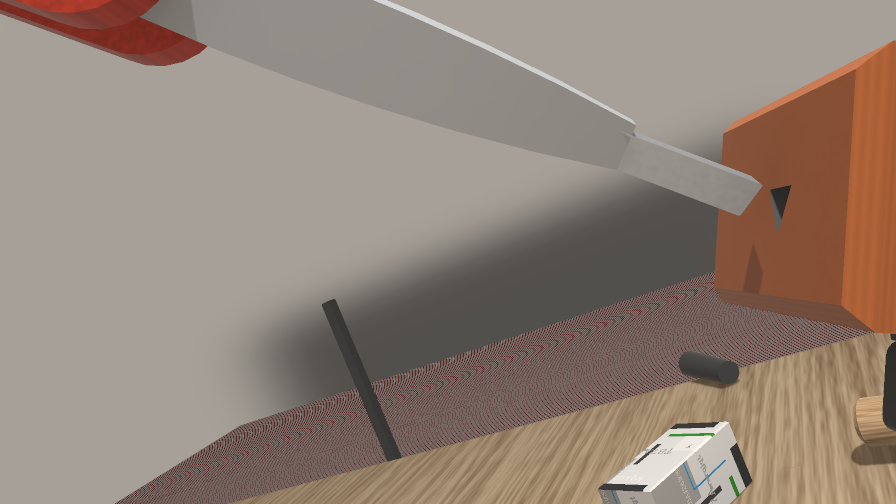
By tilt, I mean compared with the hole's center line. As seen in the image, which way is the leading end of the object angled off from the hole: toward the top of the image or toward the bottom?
bottom
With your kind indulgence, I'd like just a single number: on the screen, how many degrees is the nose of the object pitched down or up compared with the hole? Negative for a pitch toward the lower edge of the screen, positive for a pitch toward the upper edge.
-17°
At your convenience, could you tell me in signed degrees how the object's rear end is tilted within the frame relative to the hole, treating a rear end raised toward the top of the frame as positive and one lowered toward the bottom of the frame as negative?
+17°
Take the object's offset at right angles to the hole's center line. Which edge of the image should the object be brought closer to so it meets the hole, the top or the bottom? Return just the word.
bottom
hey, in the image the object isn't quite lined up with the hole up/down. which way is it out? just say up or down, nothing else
up
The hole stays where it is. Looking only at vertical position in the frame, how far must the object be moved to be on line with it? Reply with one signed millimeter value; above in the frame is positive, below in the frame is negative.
-0.8 mm
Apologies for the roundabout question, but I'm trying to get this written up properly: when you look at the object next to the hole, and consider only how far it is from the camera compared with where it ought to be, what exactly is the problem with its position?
It's too far from the camera
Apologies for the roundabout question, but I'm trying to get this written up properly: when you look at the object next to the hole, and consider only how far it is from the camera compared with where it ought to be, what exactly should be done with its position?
Move it closer to the camera
